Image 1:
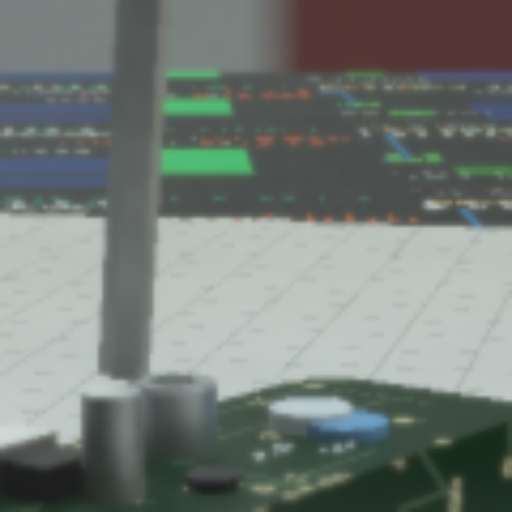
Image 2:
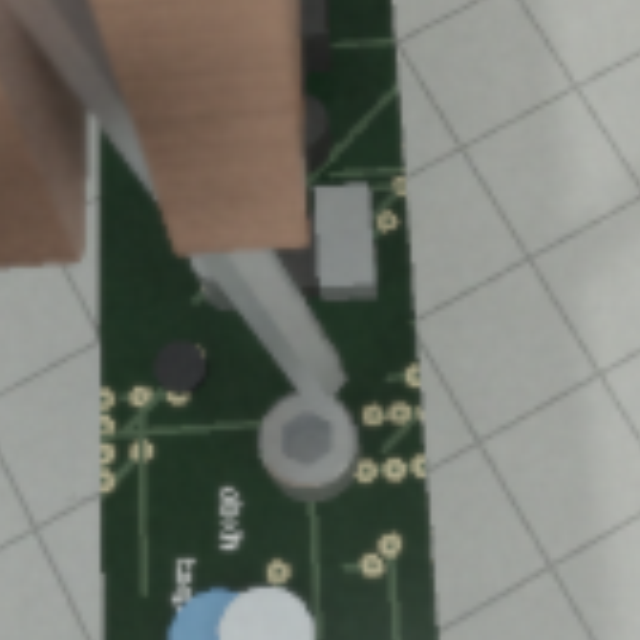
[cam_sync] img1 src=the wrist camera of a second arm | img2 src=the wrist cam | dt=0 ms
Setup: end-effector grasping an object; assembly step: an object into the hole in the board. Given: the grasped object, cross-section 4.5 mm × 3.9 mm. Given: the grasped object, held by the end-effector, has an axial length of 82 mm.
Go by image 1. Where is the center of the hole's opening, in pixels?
(171, 380)
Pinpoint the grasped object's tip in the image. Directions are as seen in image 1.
(123, 375)
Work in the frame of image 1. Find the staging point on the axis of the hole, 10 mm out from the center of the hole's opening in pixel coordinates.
(169, 267)
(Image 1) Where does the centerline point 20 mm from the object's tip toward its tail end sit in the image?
(135, 145)
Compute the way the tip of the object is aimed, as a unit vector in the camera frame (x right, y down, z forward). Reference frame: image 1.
[-0.08, 0.94, 0.32]
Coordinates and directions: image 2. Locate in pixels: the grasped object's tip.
(321, 376)
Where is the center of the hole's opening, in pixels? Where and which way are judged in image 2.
(307, 438)
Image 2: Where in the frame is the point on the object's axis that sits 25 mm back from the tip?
(264, 293)
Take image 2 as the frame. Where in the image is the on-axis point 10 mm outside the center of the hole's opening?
(297, 409)
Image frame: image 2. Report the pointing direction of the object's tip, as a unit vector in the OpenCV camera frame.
[0.11, 0.35, 0.93]
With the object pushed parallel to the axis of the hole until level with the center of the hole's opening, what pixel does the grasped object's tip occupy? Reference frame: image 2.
(321, 380)
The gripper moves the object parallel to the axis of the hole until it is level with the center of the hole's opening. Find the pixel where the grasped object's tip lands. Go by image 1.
(123, 387)
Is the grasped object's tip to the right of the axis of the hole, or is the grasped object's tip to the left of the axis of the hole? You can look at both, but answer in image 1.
left
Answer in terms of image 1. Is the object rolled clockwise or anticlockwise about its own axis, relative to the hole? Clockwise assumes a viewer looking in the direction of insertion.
anticlockwise
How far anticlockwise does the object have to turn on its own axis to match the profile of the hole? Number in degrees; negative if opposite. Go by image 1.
-16
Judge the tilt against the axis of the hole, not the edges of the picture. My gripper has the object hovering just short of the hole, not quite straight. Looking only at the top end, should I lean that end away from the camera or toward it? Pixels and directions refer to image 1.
Away from the camera.
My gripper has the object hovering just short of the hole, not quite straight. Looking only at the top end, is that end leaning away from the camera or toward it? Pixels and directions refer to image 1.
Toward the camera.
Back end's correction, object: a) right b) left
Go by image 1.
b
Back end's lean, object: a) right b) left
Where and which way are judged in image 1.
a
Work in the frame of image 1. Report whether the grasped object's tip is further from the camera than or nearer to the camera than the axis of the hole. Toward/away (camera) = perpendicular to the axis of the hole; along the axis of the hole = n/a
nearer
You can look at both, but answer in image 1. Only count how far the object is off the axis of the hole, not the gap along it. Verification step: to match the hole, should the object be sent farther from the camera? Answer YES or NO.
YES
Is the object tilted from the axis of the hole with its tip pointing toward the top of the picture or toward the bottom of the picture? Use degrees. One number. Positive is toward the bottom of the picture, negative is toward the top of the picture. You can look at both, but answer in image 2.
-1
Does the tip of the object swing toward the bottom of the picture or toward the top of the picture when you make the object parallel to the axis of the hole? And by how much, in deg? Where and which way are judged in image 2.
1° down
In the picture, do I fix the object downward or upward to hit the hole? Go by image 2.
Fix it downward in the picture.
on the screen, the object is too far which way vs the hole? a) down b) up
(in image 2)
b
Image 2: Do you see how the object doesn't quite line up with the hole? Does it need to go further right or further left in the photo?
It needs to go further left.
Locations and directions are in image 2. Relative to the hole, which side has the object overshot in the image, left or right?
Right
